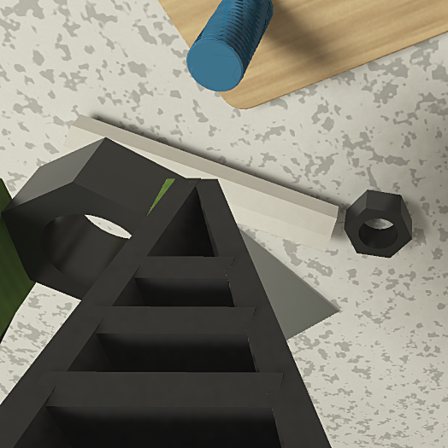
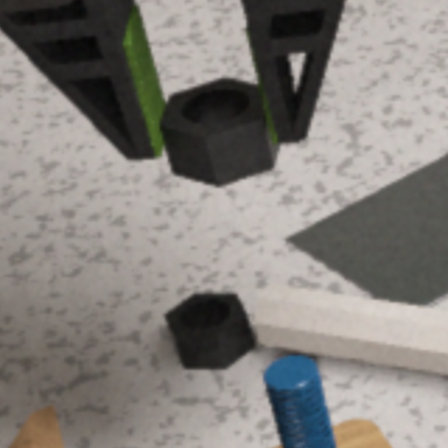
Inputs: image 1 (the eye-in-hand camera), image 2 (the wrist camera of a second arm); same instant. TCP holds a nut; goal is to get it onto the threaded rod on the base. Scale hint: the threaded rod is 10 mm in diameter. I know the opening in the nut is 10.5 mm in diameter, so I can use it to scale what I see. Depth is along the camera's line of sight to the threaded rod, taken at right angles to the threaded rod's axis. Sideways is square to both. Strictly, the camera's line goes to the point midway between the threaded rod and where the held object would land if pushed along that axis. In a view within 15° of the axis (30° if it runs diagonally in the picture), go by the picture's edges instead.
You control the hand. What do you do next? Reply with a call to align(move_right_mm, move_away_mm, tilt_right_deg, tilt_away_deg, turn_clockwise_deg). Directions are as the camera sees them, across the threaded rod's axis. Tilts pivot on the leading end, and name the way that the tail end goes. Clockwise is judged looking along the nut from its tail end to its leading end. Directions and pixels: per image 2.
align(1.2, 2.6, 0, 0, 0)
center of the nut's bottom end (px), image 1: (123, 204)
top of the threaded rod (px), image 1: (214, 67)
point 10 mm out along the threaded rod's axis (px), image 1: (199, 94)
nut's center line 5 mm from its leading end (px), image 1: (107, 232)
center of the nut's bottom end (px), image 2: (228, 157)
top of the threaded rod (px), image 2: (290, 371)
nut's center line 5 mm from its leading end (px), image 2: (221, 127)
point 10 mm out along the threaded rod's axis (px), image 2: (278, 323)
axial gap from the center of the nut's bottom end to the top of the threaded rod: 42.7 mm
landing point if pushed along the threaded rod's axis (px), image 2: (285, 381)
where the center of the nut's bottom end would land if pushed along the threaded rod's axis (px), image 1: (215, 52)
